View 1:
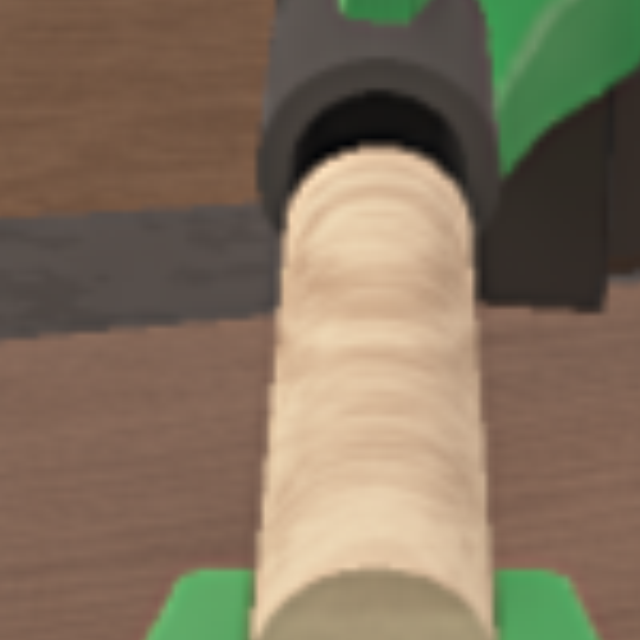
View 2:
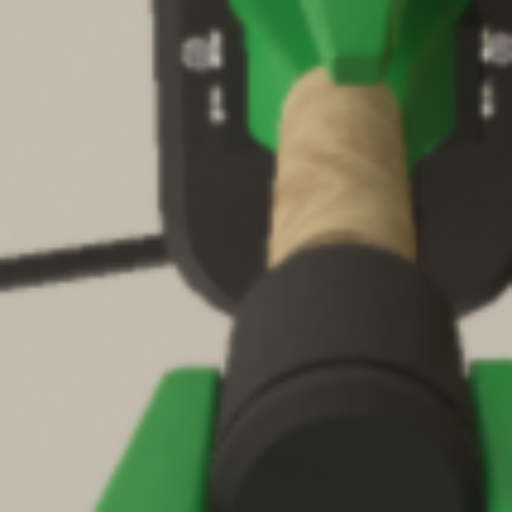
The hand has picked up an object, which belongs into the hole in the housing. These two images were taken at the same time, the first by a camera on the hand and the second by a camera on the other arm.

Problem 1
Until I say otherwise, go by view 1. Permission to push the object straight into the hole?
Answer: Yes. It's lined up and straight, so slide it straight in.
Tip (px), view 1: (378, 234)
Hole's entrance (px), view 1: (378, 173)
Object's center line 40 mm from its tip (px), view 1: (374, 558)
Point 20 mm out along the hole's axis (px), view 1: (377, 301)
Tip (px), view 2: (344, 303)
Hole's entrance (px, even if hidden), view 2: (345, 353)
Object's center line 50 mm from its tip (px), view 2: (340, 123)
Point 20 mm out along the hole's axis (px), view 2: (343, 259)
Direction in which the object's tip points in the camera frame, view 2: [0.04, 0.19, -0.98]
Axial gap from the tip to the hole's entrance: 10.0 mm
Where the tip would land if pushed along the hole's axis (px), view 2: (345, 353)
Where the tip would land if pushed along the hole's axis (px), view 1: (378, 173)
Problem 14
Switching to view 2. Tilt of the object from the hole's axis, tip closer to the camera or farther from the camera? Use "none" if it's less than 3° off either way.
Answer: none
